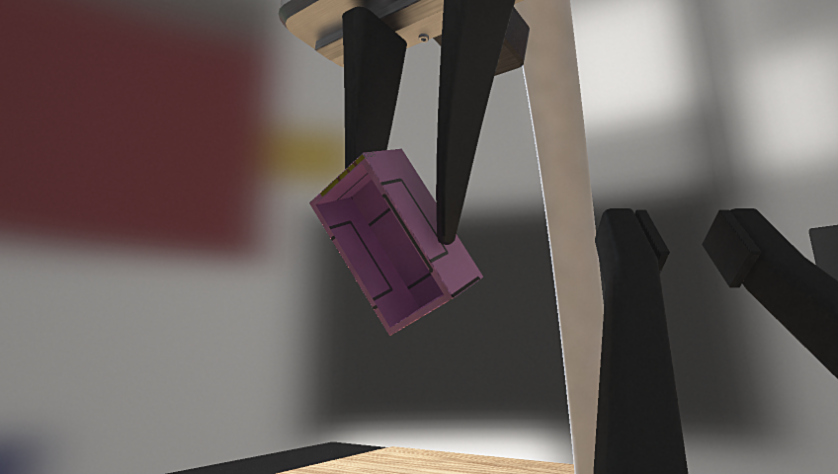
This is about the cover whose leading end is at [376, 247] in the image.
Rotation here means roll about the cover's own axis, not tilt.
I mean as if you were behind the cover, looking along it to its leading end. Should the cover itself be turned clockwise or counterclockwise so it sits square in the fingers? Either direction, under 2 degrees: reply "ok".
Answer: Counterclockwise
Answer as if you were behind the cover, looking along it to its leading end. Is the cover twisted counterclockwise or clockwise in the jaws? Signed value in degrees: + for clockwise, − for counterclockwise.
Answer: 24.5
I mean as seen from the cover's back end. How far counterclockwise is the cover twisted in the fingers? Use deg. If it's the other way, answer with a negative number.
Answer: -24.5
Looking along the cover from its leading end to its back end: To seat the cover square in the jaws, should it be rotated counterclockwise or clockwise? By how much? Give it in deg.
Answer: 24.5 degrees clockwise
